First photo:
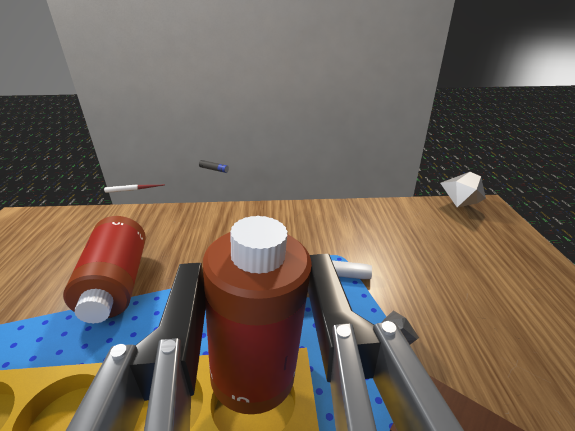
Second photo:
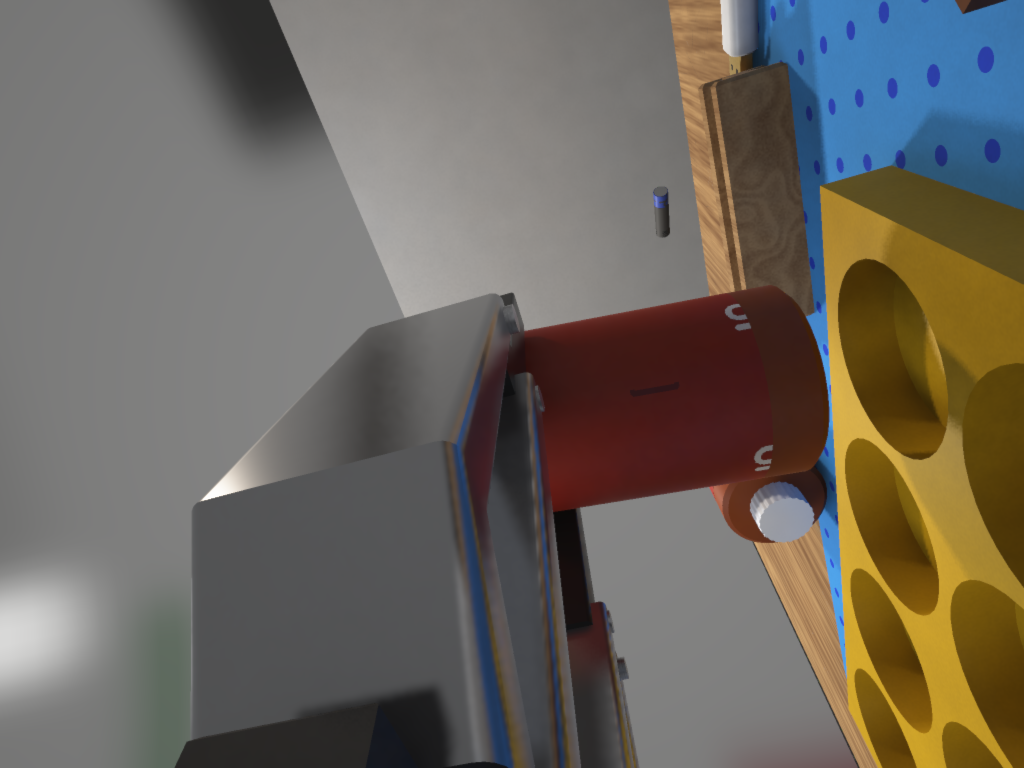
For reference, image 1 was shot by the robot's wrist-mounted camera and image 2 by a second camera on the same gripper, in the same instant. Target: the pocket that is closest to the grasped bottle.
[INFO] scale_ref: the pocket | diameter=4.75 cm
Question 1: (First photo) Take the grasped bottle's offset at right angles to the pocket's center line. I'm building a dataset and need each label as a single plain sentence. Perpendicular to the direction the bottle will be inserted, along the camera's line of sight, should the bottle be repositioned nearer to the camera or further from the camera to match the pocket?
It should be repositioned nearer to the camera.

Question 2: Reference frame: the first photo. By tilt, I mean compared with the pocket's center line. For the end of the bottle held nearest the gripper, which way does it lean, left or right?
right

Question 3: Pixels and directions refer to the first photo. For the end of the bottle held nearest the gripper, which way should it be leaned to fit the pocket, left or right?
left

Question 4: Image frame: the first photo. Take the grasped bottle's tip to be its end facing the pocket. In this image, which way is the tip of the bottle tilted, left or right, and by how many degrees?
Left, 5.1 degrees

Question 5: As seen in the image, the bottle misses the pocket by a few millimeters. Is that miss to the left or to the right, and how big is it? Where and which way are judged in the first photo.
To the right, 1.1 mm

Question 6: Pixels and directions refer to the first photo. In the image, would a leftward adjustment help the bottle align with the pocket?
Yes
